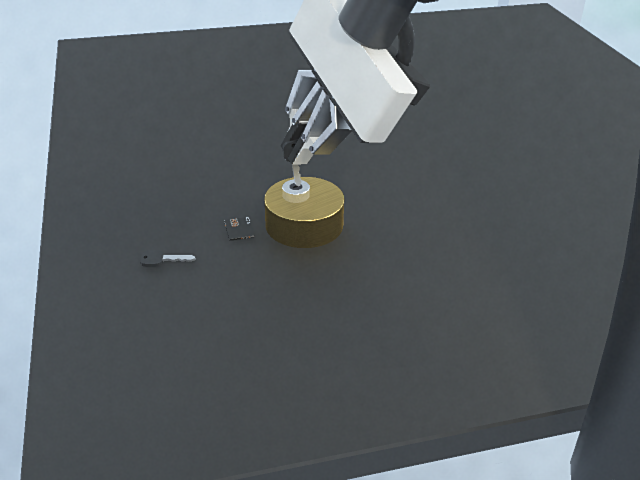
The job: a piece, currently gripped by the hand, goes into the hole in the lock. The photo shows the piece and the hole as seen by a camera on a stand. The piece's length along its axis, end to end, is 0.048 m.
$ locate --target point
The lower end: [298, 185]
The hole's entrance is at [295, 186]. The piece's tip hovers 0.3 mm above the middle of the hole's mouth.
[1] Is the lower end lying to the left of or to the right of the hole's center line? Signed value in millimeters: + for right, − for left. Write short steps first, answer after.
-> Lower end at [298, 185], hole at [295, 186]
Gap along the axis ≈ 0.3 mm
Pushed straight in, it lands at [298, 185]
Its miss has a component of 2.7 px right
Scale that way ≈ 1.06 px/mm
Offset = 2.7 / 1.06 = 2.5 mm
Final answer: 2.5
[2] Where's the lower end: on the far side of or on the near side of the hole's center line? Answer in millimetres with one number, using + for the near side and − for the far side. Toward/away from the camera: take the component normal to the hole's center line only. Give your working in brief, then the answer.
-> Lower end at [298, 185], hole at [295, 186]
Gap along the axis ≈ 0.3 mm
Pushed straight in, it lands at [298, 185]
Its miss has a component of 0.9 px to the far side
Scale that way ≈ 0.57 px/mm
Offset = 0.9 / 0.57 = 1.6 mm
Final answer: -1.6
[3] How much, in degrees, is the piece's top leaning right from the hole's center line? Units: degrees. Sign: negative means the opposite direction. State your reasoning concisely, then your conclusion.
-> Lower end at [298, 185]
30 mm back along its center line: [294, 158]
If it were straight, that would be at [298, 157]
The difference has a component of 3.9 px left
At about 1.09 px/mm, that's 3.9 / 1.09 = 3.6 mm
Its top leans asin(3.6 / 30) = 7° that way, so its lower end points right
Final answer: -7
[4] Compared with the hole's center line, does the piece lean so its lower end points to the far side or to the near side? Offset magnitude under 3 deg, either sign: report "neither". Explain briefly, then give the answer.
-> If it were straight, the piece would be seen about 57° from end-on
It's seen about 57° from end-on
Its top leans 57 - 57 = 0°
Final answer: neither
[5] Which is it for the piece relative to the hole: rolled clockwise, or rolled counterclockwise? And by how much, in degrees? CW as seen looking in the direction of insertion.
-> Unclear from this view: probably between 63 deg clockwise and 2 deg clockwise. A closer look or another angle would help.
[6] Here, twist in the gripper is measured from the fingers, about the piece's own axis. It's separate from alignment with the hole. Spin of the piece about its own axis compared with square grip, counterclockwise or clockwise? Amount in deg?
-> Can't tell exactly from this view: probably between 16 deg clockwise and 45 deg counterclockwise. I'd look again from closer, or from another side.
